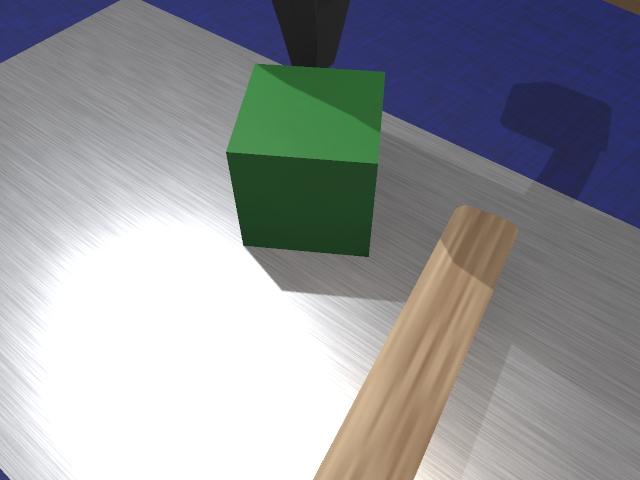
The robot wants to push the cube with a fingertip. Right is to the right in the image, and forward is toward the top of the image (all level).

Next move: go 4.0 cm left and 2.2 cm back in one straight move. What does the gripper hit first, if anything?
The cube
